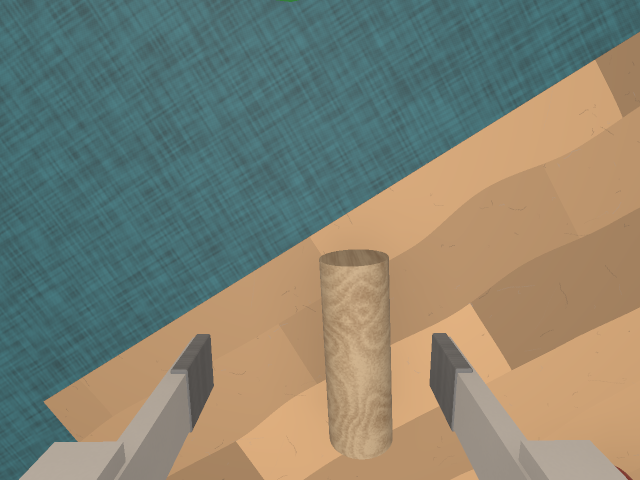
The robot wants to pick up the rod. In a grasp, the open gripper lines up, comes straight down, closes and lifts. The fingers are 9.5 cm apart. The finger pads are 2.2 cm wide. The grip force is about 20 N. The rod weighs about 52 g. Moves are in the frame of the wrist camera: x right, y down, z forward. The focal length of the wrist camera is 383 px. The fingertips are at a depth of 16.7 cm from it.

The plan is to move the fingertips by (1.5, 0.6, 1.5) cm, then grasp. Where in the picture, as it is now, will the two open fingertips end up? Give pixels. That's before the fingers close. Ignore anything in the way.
(253, 363) and (453, 362)

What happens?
It slips out of the fingers as they lift.
